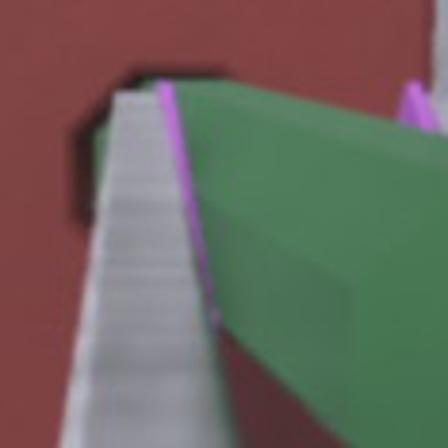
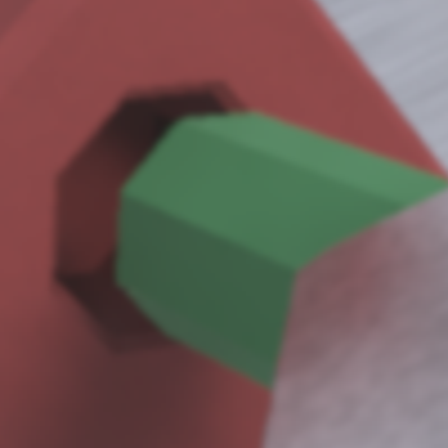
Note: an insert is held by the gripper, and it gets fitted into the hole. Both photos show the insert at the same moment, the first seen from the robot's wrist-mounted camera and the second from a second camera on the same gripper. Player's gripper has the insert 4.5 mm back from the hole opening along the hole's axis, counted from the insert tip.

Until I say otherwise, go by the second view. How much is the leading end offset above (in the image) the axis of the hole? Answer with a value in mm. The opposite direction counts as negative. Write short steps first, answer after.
Leading end at (211,224), hole at (169,218)
Gap along the axis ≈ 4.5 mm
Pushed straight in, it lands at (175,208)
Its miss has a component of 11.9 px up in the image
Scale that way ≈ 13.93 px/mm
Offset = 11.9 / 13.93 = 0.9 mm
Final answer: 0.9
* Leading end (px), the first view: (185,171)
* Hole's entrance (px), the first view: (176,176)
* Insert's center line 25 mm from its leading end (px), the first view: (253,209)
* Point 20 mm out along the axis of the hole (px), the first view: (226,204)
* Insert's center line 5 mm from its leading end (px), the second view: (253,242)
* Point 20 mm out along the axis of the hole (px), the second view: (344,297)
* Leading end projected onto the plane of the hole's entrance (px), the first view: (175,166)

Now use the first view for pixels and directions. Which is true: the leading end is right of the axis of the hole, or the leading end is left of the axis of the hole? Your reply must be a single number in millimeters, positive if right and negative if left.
-0.1
